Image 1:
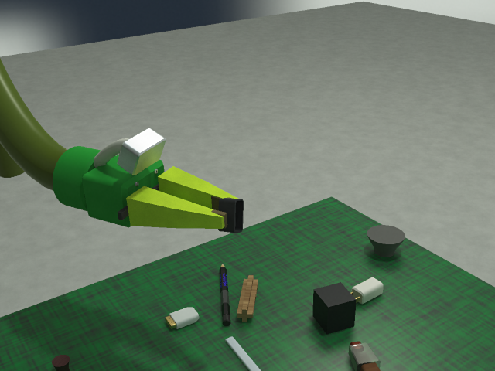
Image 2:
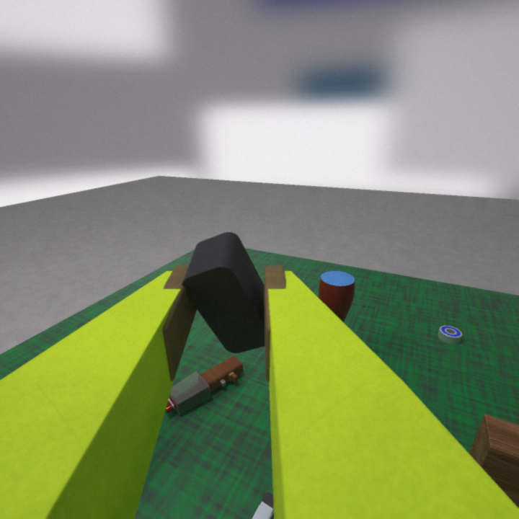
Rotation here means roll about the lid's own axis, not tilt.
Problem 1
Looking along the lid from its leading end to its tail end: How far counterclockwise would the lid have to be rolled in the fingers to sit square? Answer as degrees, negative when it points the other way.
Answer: 23
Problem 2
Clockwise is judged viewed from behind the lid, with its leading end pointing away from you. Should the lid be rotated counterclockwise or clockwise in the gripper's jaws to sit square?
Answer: clockwise
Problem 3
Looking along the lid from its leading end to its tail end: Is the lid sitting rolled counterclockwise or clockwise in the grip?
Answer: clockwise
